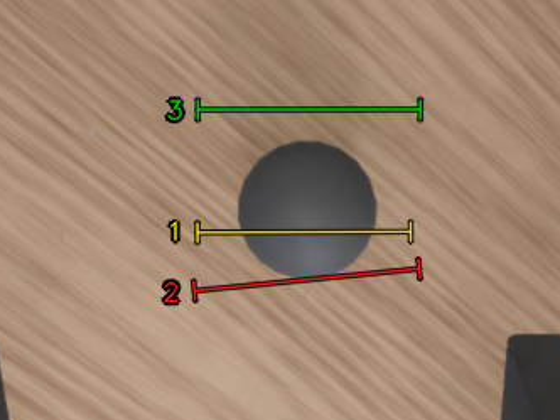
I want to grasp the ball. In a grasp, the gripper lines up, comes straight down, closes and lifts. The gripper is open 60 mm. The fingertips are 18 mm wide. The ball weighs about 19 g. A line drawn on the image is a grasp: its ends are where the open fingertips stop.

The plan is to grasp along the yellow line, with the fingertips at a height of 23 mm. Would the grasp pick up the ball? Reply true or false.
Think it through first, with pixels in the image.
Open fingertips: (197, 232) and (410, 231)
Way in: clear.
The fingers overlap it by 16 mm from their tips.
Width at the pads: 37 mm
Once gripped, the pads press on it about 10° from head-on.
Weight: about 19 g
Center of mass: (307, 210), 5 mm horizontally from the middle of where it's gripped
The pads can hold that.
Answer: true
